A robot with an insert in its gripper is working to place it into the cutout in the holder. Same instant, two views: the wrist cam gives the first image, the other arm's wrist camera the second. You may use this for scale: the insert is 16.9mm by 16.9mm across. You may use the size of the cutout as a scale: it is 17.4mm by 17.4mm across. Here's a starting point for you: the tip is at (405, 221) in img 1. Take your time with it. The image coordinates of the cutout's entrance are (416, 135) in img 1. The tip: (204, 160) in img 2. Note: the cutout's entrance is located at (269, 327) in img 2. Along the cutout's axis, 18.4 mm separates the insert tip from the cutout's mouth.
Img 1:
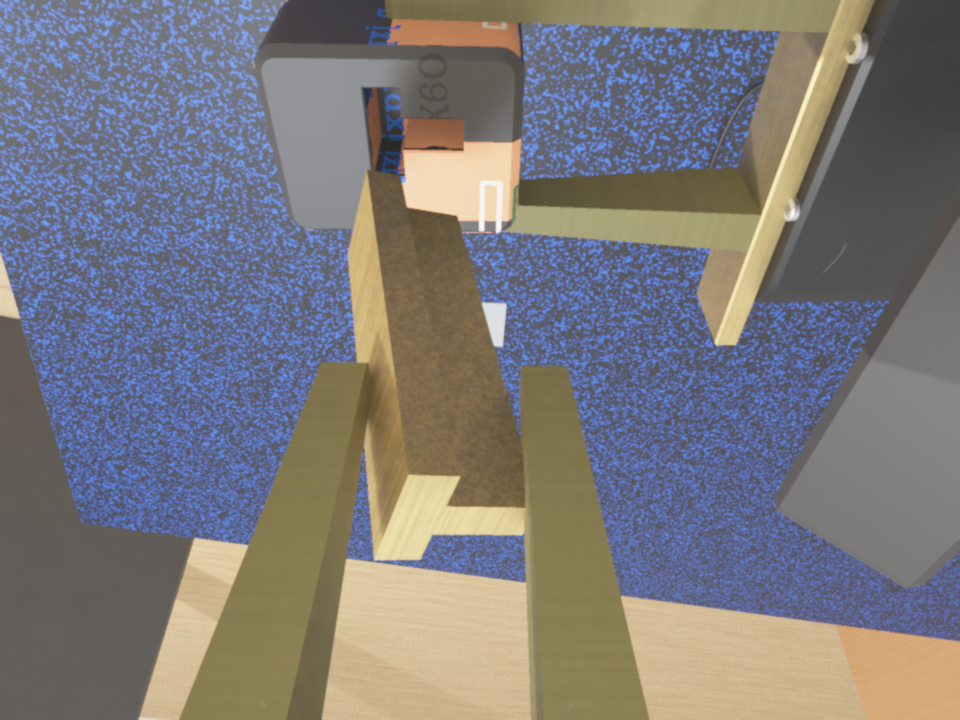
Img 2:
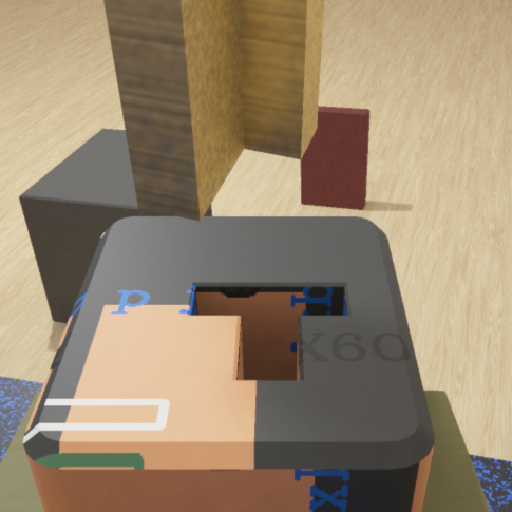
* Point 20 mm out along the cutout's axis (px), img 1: (407, 198)
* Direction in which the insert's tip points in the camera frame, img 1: [-0.18, -0.71, 0.68]
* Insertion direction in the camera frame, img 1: [0.01, -0.73, 0.68]
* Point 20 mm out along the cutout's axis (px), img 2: (267, 146)
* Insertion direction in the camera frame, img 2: [0.00, 0.77, 0.64]
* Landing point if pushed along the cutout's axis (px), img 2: (215, 323)
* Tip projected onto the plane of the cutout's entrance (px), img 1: (414, 163)
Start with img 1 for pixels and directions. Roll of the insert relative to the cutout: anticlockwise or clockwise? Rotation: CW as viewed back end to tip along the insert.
Clockwise
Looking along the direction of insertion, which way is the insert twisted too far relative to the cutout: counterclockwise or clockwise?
clockwise
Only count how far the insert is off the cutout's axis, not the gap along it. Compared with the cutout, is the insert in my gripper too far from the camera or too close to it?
It's too far from the camera.
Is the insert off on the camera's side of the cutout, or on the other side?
the other side
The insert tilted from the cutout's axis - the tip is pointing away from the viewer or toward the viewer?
Away
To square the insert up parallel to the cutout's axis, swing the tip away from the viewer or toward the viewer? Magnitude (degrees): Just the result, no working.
Toward, 3 degrees
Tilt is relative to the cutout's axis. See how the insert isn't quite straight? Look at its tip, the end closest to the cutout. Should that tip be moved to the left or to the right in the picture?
Right
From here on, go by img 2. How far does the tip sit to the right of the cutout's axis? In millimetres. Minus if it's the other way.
-6
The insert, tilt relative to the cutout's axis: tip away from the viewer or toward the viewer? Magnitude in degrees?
Away, 11 degrees
